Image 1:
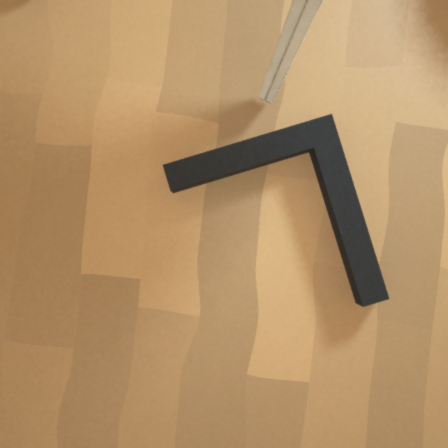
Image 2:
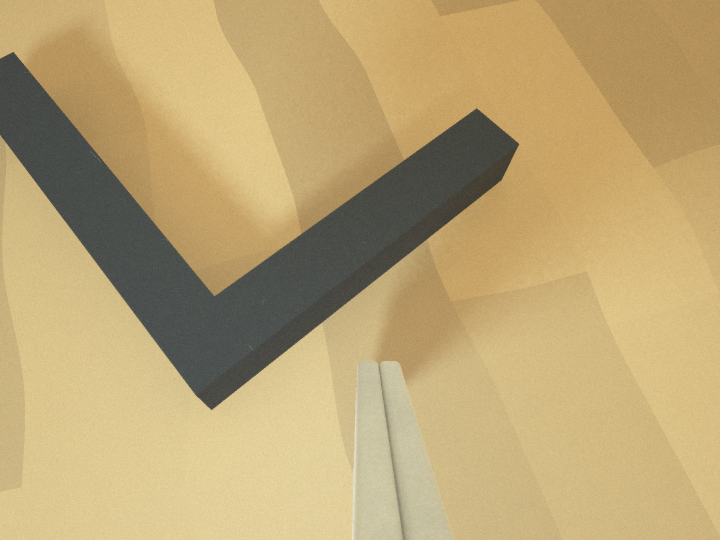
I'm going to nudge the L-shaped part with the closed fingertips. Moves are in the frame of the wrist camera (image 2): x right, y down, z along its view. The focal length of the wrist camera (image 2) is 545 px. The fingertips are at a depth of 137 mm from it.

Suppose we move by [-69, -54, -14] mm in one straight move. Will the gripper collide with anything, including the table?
Yes.
